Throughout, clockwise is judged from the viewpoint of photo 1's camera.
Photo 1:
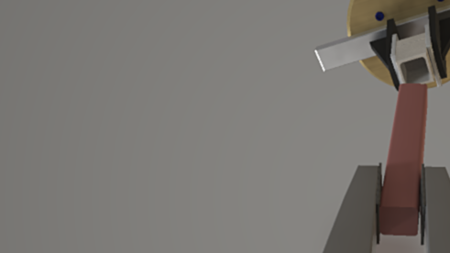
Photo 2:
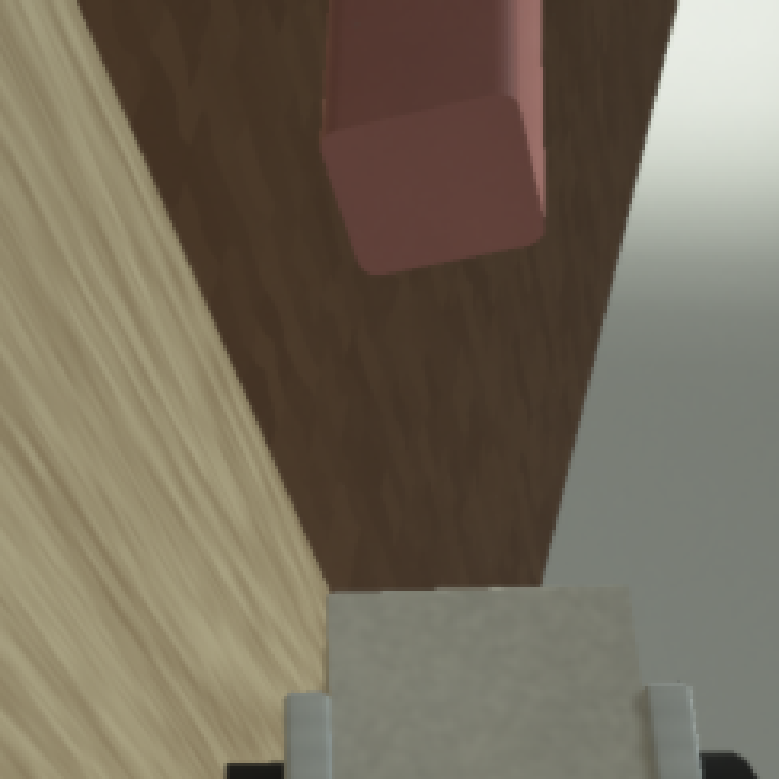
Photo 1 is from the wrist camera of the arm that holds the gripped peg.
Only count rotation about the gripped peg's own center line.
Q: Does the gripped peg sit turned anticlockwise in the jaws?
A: yes
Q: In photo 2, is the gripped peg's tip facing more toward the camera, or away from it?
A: toward
